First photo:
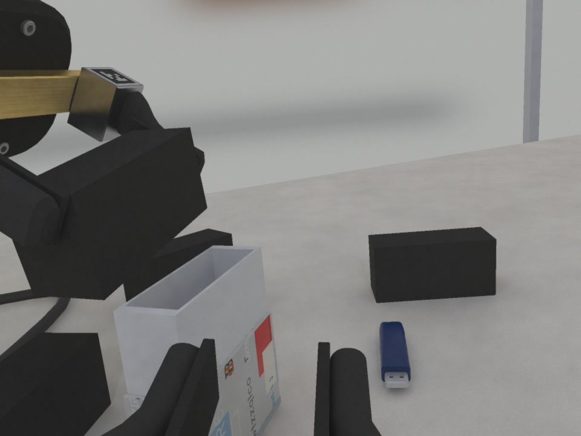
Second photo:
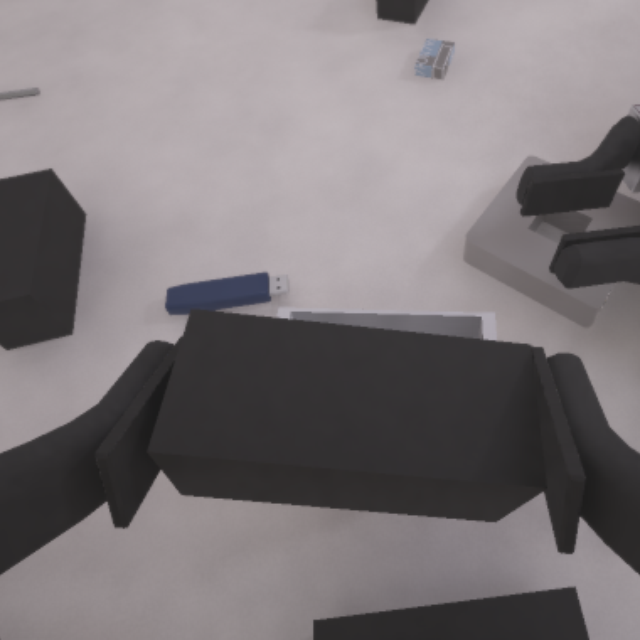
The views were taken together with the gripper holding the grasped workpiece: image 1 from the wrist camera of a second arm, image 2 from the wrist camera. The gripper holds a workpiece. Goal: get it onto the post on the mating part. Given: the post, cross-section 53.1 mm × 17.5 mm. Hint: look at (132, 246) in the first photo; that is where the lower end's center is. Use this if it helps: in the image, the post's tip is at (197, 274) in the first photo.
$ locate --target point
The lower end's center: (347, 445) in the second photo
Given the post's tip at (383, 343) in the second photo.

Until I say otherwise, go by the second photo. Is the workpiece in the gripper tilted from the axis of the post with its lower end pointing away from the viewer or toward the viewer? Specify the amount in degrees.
away, 3 deg
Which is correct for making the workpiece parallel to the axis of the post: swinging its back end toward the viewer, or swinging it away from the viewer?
away
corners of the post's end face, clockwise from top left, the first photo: (112, 311), (213, 245), (261, 246), (175, 315)
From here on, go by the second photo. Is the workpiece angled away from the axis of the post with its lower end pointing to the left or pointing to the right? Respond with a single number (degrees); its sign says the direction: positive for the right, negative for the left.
-9
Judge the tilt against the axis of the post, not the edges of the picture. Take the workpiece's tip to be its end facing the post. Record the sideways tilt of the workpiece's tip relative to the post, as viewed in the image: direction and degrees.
Left, 9°
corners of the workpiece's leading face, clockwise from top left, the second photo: (213, 374), (487, 402), (495, 522), (181, 495)
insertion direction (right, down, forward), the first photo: [0.08, 0.97, 0.24]
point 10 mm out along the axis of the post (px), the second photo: (380, 323)
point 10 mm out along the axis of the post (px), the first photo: (192, 240)
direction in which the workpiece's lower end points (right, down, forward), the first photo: [0.13, 0.91, 0.39]
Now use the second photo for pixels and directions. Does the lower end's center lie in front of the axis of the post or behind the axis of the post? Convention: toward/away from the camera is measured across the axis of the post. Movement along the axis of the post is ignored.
in front
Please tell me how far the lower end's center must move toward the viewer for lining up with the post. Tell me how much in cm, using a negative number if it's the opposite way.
-2.26
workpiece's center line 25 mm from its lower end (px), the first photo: (110, 169)
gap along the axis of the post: 0.60 cm
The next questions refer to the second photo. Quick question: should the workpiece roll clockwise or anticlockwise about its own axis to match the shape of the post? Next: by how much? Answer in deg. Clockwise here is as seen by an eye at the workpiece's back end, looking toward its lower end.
0 deg
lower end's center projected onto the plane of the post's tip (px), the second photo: (350, 453)
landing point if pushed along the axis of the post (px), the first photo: (135, 264)
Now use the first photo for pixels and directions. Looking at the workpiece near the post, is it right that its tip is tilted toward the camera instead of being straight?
No
